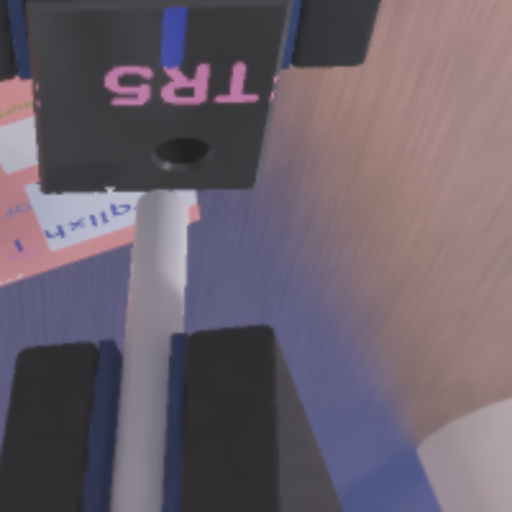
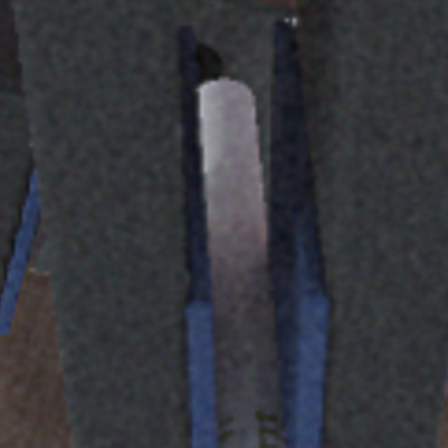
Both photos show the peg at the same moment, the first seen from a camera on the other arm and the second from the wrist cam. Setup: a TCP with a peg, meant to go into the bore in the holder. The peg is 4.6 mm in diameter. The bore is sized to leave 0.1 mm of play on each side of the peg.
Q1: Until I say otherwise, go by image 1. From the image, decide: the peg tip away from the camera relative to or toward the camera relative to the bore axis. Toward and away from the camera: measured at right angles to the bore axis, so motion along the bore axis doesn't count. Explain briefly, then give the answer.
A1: Image 1: tip at (162,201), bore at (182,154)
Image 2: tip at (222,96), bore at (192,73)
Let g be the gap along the axis, d the offset away from image 1's camera, and s the offset to the right in image 1
s ≈ -2.1 mm
In image 1 it looks 3.9 mm out along the axis: 0.86 g + 0.5 d + 0.01 s = 3.9
In image 2 it looks 1.6 mm out along the axis: 0.51 g - 0.85 d - 0.14 s = 1.6
Solving: g = 4.0 mm, d = 0.9 mm
=> Away

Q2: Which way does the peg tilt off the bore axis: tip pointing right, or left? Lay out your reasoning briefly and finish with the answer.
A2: Tip at (162,201)
20 mm back along its center line: (149,410)
If it were straight, that would be at (180,433)
The difference has a component of 28.9 px left
At about 12.98 px/mm, that's 28.9 / 12.98 = 2.2 mm
Its tail end leans asin(2.2 / 20) = 6° that way, so its tip points right
=> Right

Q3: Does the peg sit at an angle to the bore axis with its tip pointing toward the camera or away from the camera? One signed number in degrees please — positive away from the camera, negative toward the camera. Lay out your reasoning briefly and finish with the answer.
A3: If it were straight, the peg would be seen about 62° from end-on
It's seen about 51° from end-on
Its tail end leans 62 - 51 = 11° toward the camera, so its tip points away from the camera
=> 11

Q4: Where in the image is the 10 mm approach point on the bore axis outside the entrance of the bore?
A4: (192,258)

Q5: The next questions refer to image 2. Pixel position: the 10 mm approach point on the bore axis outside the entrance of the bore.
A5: (188,144)

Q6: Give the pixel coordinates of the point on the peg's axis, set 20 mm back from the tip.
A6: (238,304)

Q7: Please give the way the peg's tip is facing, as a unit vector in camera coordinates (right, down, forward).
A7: [-0.03, -0.77, 0.64]

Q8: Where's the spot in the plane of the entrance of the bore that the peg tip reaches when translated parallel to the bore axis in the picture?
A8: (222,69)

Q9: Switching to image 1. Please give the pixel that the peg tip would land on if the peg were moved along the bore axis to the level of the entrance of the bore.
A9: (159,161)
